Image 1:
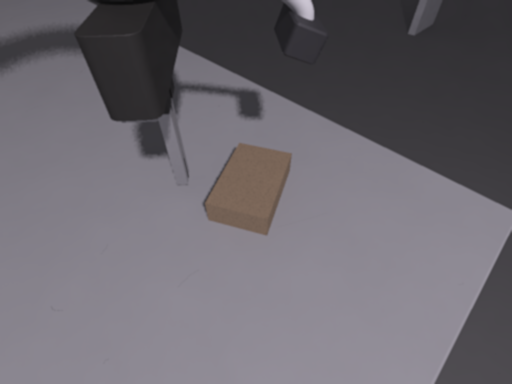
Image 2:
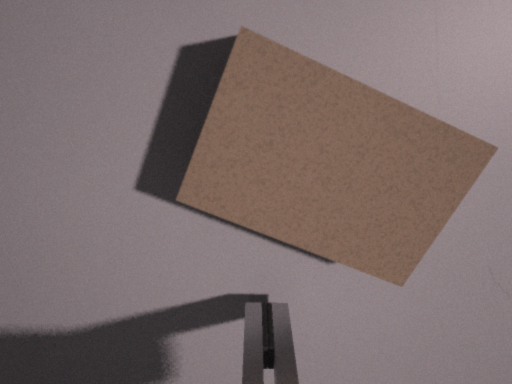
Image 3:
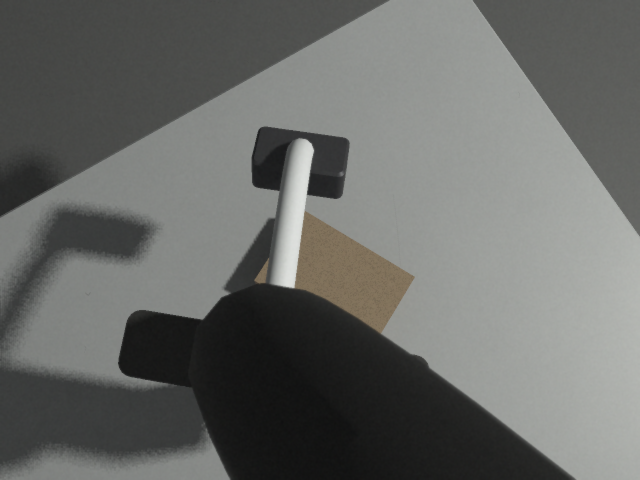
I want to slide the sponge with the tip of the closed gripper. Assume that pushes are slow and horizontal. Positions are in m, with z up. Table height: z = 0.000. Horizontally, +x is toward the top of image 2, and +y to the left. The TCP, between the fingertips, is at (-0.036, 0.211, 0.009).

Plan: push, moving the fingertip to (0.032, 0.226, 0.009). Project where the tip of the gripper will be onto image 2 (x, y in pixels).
(229, 173)

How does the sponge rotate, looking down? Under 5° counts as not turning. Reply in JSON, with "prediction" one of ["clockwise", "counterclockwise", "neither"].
{"prediction": "clockwise"}
